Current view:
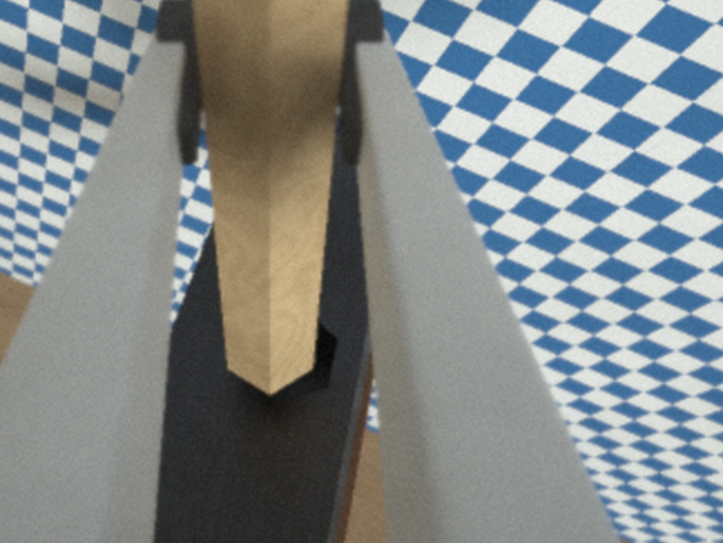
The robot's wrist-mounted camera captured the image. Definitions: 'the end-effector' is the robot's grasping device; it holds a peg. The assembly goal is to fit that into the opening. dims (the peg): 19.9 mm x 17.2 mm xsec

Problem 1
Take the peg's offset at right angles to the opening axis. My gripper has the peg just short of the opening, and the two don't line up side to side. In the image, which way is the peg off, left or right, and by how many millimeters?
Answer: Left, 4.4 mm

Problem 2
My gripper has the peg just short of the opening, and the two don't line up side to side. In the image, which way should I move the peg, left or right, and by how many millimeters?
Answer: Right, 4.4 mm

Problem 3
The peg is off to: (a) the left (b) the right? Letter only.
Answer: a

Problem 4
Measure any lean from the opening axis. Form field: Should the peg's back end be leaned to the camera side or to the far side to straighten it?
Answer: The back end should be leaned 2° to the far side.

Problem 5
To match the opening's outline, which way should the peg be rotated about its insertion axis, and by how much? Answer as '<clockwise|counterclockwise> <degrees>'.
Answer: clockwise 16

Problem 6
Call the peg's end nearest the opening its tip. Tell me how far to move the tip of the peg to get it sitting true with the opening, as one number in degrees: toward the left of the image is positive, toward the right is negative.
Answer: -4°

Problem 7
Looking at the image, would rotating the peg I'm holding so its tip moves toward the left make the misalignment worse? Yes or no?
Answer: Yes

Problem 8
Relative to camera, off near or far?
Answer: Near

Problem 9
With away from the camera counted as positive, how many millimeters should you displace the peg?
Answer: 1.1 mm
